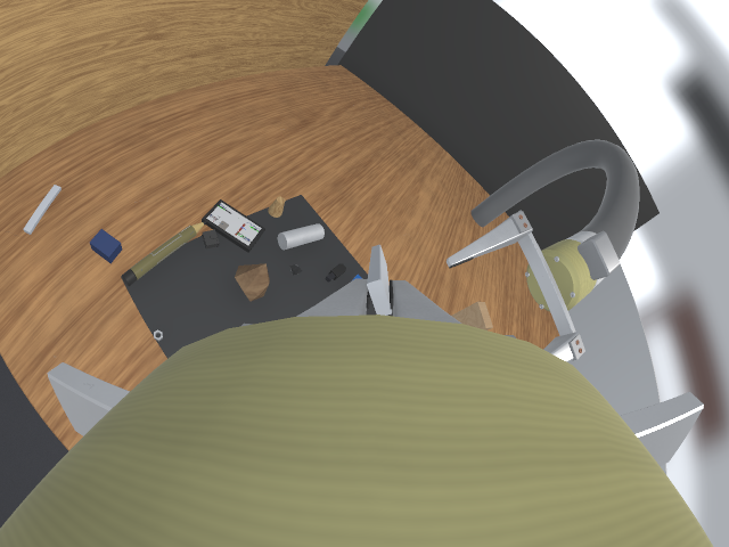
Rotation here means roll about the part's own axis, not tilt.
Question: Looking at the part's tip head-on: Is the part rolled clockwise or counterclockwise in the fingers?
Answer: Clockwise
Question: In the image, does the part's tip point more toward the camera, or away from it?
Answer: Away
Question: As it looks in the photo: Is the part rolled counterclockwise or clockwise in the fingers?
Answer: Counterclockwise
